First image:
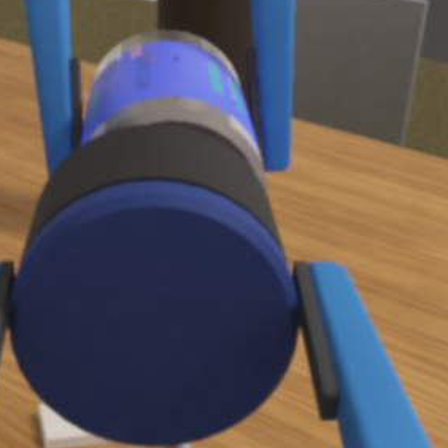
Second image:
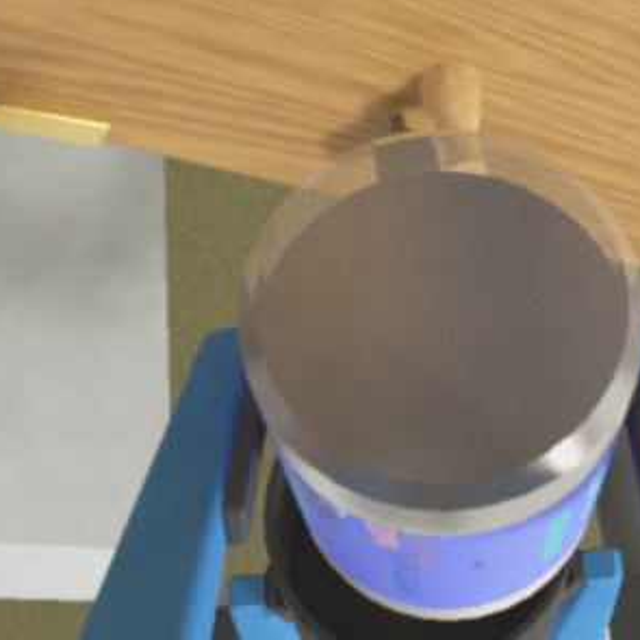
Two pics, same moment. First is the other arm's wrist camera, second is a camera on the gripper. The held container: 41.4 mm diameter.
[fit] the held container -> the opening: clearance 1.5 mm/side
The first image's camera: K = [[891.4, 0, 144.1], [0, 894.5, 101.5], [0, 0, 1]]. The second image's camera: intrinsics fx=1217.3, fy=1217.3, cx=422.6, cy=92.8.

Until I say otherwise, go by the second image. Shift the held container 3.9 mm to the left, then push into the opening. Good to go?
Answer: Not yet. Tilt the held container's back end 3° further from the camera, pivoting on its leading end. Then make that move, and slide it straight in.
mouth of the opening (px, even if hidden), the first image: x=153, y=237
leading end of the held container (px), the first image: x=171, y=201
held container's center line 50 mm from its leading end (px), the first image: x=165, y=110
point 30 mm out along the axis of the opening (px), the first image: x=153, y=175
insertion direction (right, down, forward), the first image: [-0.01, 0.32, -0.95]
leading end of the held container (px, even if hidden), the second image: x=446, y=462
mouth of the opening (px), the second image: x=420, y=504
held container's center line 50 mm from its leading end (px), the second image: x=442, y=322
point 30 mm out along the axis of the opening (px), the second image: x=416, y=429
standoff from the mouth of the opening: 16.5 mm
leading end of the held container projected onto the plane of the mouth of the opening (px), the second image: x=446, y=502
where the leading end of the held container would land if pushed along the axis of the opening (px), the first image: x=173, y=237
